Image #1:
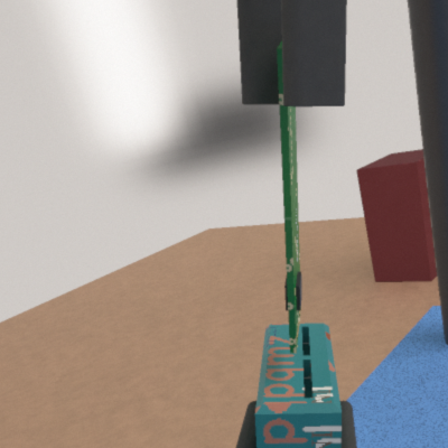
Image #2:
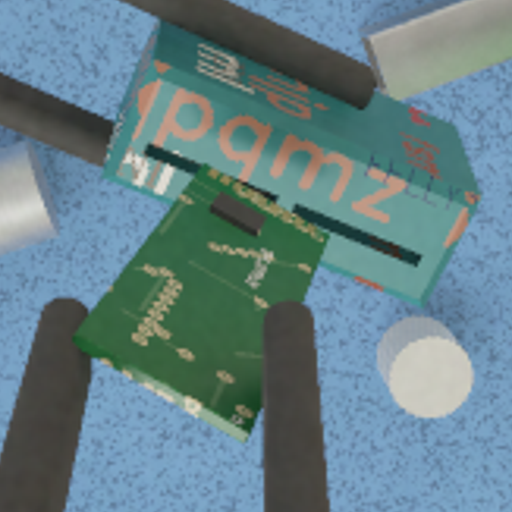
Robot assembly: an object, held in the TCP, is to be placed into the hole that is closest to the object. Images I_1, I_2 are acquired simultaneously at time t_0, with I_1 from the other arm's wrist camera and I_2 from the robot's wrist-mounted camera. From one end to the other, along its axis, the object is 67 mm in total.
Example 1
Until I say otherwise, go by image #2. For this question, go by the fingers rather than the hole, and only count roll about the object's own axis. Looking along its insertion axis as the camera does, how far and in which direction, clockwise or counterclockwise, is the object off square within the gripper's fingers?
It's 27° clockwise off square in the fingers.
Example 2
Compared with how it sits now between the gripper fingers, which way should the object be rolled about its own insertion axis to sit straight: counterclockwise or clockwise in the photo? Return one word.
counterclockwise
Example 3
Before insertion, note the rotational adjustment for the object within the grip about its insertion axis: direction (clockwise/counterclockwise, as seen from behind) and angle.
Counterclockwise, 27°
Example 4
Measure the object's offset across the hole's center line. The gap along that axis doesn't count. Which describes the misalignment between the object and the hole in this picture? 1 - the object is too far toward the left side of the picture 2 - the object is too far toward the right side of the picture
2
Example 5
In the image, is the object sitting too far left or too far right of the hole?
Right
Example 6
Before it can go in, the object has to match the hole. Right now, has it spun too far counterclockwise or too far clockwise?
clockwise
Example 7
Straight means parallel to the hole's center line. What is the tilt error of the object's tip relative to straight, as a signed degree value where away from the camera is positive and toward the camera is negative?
+5°
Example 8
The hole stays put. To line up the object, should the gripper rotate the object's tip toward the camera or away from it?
Rotate the tip 5° toward the camera.
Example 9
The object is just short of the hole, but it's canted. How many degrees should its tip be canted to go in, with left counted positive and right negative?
+10°
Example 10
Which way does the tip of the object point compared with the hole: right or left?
Right
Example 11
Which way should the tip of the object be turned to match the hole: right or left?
Left
